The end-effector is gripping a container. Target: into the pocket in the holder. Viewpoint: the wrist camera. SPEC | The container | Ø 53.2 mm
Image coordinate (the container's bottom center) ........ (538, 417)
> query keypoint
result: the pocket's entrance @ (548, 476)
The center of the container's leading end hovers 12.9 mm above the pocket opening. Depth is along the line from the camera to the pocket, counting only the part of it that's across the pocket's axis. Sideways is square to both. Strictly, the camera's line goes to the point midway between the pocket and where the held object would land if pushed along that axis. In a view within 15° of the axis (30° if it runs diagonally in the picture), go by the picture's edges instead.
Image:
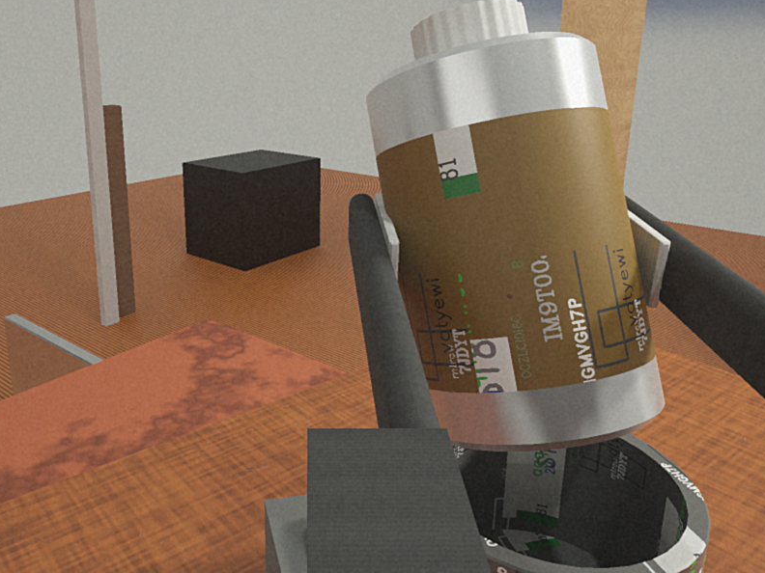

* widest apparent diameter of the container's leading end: 225 px
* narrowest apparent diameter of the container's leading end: 58 px
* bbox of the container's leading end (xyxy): [432, 390, 656, 451]
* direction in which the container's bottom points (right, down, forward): [0.16, 0.98, -0.06]
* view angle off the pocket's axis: 57°
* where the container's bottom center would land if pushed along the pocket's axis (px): (533, 466)
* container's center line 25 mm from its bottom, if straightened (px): (548, 316)
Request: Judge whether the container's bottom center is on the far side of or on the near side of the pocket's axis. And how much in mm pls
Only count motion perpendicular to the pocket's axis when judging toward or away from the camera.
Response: far side, 3 mm
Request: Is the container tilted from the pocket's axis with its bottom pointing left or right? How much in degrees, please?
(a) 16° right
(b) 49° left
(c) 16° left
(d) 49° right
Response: a
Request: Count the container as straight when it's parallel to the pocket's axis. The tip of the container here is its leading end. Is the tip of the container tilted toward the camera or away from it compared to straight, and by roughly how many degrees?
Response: Toward the camera, 14°
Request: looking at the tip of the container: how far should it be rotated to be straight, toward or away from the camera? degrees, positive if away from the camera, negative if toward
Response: +14°
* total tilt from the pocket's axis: 21°
